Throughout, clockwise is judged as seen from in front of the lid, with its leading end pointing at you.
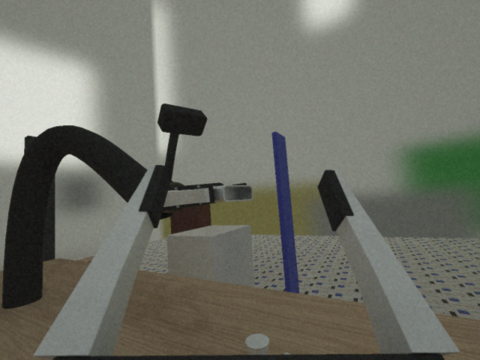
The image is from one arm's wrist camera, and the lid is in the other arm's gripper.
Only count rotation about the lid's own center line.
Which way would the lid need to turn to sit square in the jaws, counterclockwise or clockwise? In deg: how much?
5 degrees counterclockwise
